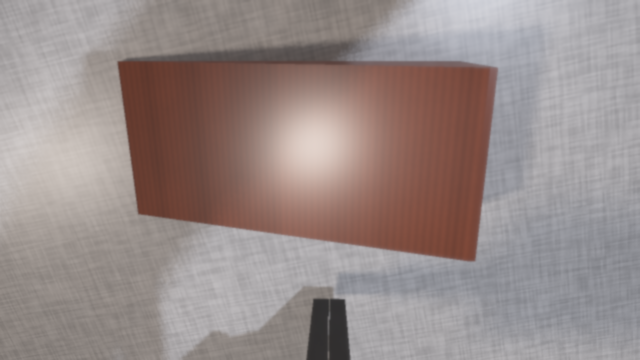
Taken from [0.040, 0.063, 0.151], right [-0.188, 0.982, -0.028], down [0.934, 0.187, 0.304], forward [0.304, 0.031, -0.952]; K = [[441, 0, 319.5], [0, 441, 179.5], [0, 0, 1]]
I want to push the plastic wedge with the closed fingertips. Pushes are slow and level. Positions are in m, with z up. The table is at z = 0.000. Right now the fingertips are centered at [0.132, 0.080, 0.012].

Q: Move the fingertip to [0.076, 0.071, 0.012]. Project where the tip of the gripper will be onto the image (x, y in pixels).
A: [333, 160]

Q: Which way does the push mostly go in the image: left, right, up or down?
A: up

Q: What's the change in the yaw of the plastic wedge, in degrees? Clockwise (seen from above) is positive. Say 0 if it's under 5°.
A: 0
